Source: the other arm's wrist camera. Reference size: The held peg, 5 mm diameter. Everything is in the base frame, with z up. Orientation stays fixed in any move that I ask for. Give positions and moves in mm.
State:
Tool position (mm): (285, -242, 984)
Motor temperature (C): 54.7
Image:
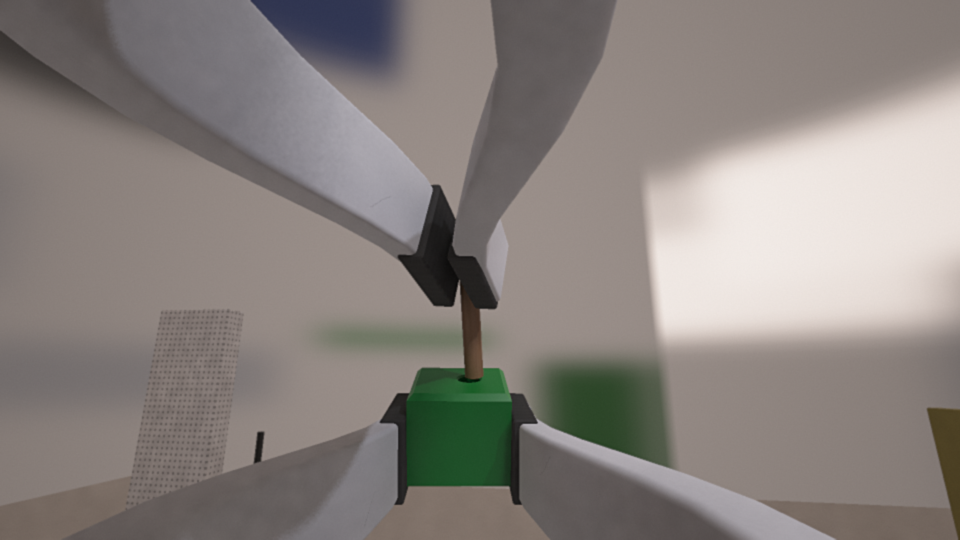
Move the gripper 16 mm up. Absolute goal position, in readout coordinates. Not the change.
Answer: (285, -242, 1000)
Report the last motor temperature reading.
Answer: 54.7 C
